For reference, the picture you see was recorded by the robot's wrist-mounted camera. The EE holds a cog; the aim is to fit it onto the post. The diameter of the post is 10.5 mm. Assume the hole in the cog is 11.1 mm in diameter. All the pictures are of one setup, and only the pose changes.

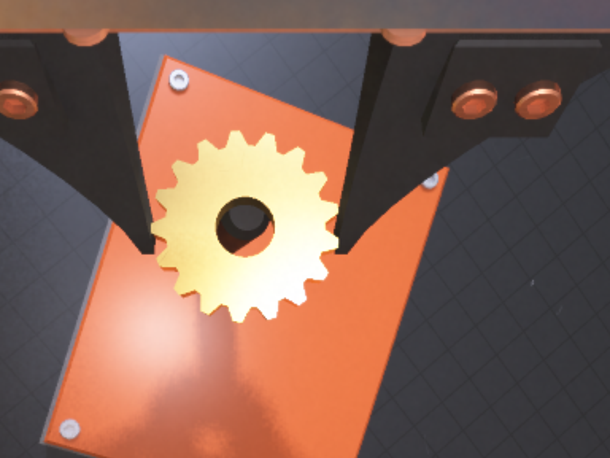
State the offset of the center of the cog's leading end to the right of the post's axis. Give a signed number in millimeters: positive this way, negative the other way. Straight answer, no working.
-1
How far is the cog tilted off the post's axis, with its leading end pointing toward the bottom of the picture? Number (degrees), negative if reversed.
1
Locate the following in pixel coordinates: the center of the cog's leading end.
(245, 233)
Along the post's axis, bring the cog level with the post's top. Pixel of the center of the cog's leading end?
(239, 237)
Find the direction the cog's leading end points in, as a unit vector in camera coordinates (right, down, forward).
[0.00, -0.06, 1.00]

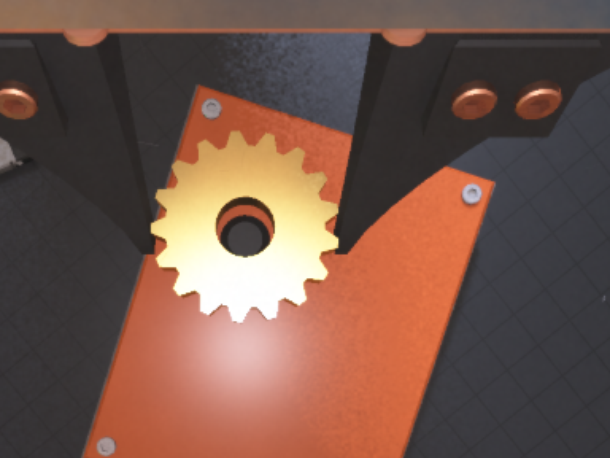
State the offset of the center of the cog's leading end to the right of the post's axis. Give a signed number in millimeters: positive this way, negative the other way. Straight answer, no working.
0
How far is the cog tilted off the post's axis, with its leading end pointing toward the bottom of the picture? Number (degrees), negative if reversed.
0
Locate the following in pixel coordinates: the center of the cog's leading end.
(245, 233)
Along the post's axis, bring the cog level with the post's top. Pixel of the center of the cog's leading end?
(245, 239)
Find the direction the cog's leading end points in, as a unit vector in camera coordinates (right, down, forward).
[0.00, -0.06, 1.00]

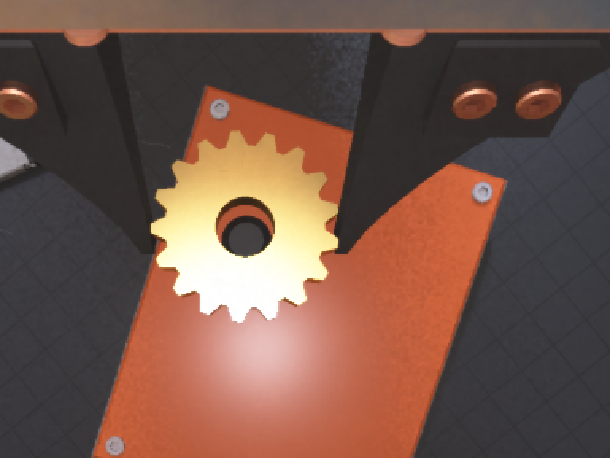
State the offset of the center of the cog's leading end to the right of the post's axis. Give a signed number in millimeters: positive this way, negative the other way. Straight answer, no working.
0
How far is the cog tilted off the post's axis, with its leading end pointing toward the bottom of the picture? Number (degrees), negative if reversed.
0
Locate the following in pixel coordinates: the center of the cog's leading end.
(245, 233)
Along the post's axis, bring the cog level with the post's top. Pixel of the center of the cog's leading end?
(246, 239)
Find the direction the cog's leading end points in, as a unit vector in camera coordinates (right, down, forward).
[0.00, -0.06, 1.00]

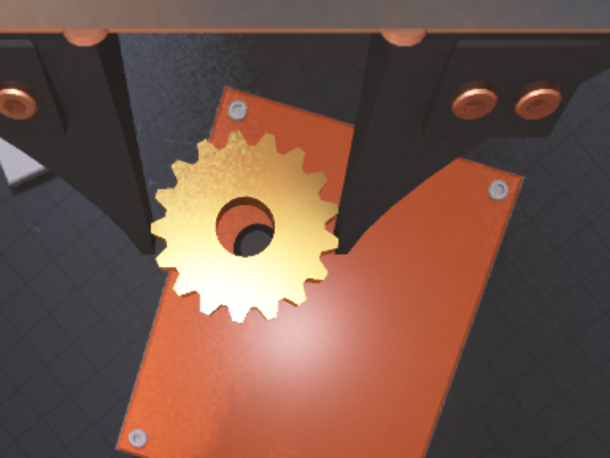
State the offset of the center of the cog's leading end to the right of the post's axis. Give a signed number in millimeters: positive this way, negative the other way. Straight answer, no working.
-1
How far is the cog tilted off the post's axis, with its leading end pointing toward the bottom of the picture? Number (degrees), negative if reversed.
2
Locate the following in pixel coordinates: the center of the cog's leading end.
(245, 233)
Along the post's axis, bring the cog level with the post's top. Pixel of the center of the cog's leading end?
(250, 240)
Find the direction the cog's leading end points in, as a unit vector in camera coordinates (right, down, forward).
[0.00, -0.06, 1.00]

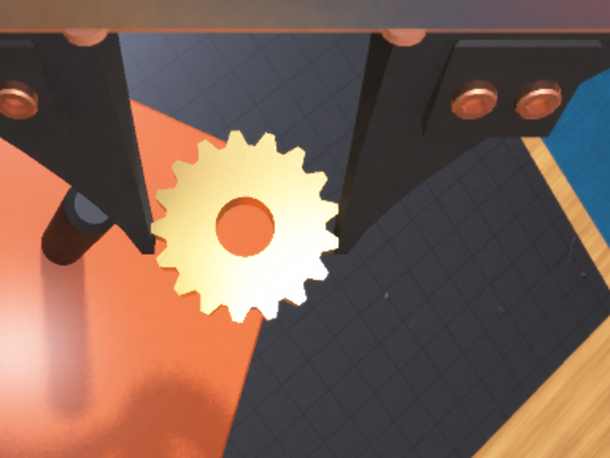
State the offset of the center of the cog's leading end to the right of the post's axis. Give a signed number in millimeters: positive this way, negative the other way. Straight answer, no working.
28
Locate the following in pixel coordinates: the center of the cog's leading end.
(245, 233)
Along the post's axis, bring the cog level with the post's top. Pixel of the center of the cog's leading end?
(234, 238)
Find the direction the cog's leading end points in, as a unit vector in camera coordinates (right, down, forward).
[0.00, -0.06, 1.00]

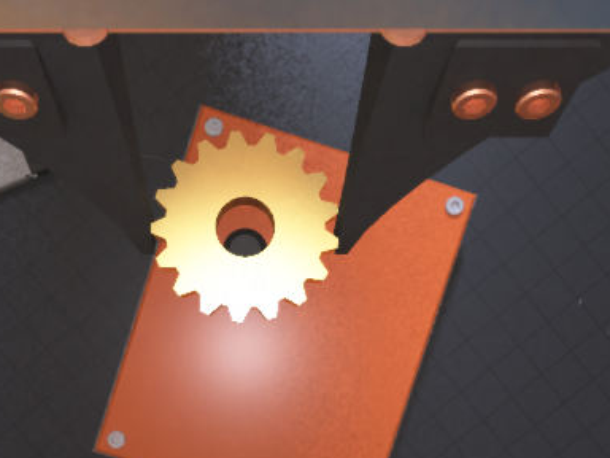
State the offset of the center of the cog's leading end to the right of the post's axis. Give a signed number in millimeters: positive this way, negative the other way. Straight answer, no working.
0
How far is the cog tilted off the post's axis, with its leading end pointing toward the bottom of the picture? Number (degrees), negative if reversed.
0
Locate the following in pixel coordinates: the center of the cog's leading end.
(245, 233)
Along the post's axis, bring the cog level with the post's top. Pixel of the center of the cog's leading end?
(245, 249)
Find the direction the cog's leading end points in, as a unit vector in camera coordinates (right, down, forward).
[0.00, -0.06, 1.00]

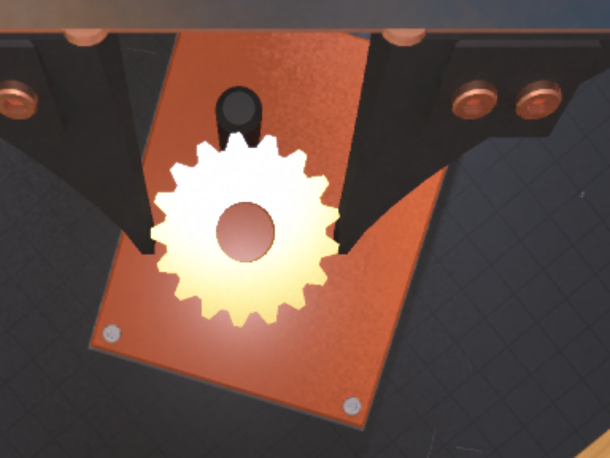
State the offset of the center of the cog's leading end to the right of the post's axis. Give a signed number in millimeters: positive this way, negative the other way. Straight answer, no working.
1
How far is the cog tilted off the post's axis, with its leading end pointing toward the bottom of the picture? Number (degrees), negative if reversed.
-6
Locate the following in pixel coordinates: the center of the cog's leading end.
(244, 232)
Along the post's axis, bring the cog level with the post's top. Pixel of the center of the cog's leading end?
(244, 244)
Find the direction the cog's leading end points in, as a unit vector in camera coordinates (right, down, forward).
[-0.02, -0.20, 0.98]

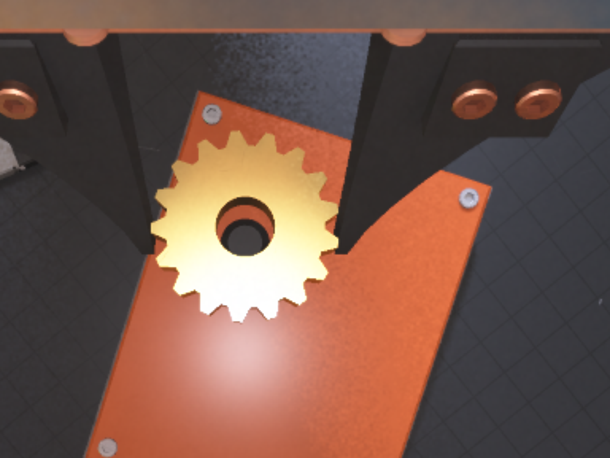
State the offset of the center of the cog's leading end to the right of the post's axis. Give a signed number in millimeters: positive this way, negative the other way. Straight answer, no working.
0
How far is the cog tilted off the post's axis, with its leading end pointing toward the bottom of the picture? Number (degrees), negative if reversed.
0
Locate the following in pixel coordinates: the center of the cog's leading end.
(245, 233)
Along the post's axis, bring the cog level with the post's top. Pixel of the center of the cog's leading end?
(245, 241)
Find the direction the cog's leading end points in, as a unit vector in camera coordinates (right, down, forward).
[0.00, -0.05, 1.00]
